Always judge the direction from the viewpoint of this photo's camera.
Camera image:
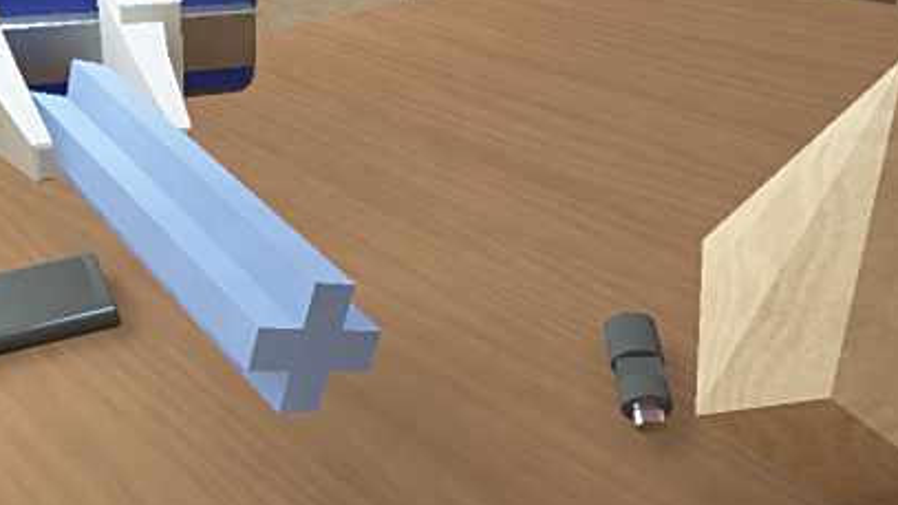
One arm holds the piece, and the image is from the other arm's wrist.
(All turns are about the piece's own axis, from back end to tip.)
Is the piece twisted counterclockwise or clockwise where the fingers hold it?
clockwise
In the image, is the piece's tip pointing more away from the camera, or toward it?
toward
